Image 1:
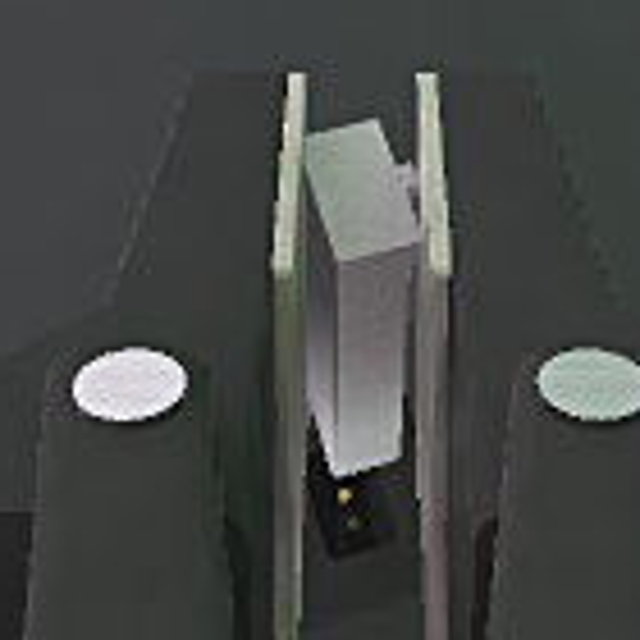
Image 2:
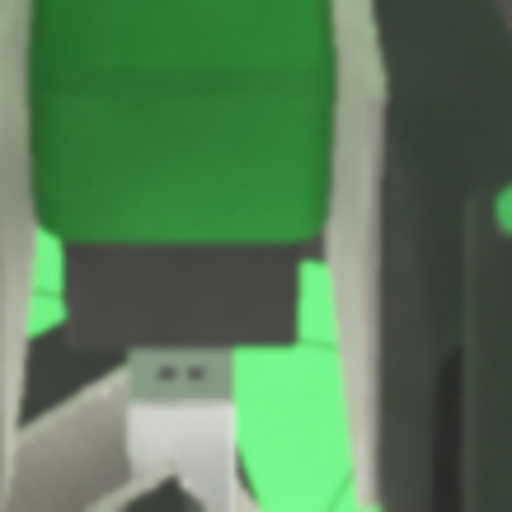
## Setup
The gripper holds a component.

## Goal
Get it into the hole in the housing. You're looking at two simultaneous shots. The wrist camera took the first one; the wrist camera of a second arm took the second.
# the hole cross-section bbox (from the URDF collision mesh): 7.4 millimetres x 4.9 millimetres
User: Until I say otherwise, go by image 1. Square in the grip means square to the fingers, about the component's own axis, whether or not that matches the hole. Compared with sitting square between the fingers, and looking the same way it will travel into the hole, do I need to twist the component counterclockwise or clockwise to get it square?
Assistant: clockwise

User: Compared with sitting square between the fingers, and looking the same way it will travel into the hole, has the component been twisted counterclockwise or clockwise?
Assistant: counterclockwise

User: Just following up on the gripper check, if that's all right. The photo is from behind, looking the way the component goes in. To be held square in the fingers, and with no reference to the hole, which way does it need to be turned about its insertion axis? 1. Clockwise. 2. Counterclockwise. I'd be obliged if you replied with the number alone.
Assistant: 1
